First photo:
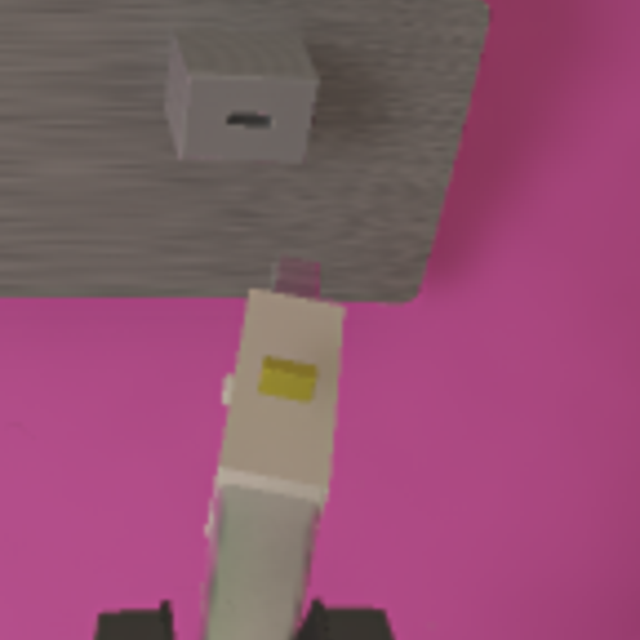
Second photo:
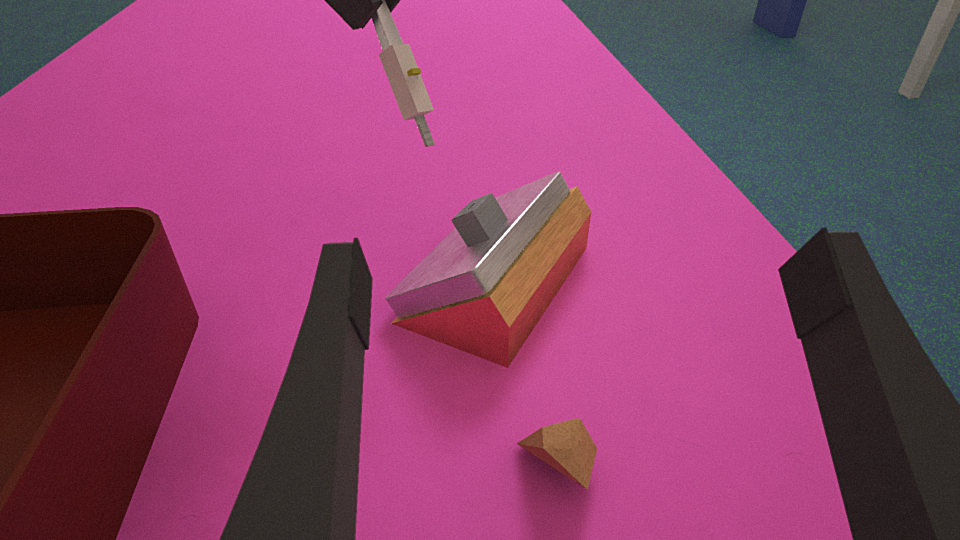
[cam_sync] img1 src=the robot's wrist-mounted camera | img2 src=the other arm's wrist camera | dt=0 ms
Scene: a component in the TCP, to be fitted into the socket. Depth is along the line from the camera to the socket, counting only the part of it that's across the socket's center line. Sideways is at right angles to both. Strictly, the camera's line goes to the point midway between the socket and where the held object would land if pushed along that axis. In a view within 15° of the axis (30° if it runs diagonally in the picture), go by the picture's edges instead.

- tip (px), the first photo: [298, 262]
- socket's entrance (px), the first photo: [249, 120]
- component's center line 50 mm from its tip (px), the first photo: [255, 582]
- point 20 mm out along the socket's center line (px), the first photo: [279, 203]
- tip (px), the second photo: [430, 145]
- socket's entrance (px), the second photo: [471, 205]
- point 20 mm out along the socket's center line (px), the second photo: [446, 165]
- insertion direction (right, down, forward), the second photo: [0.51, 0.81, 0.29]
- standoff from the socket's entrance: 30.3 mm
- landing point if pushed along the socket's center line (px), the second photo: [468, 207]
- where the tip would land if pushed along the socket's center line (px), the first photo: [251, 129]
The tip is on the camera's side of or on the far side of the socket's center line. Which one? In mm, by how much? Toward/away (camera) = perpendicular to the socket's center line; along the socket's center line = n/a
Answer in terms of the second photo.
far side, 0.5 mm
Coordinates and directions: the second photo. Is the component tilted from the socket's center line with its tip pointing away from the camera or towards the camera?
towards
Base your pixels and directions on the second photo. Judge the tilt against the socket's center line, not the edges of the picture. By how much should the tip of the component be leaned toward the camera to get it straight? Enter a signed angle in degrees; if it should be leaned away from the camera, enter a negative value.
-11°
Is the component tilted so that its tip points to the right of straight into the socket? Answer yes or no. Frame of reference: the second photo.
no
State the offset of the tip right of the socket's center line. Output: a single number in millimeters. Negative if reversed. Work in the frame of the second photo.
-1.3
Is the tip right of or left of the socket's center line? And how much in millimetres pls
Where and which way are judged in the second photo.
left, 1.3 mm
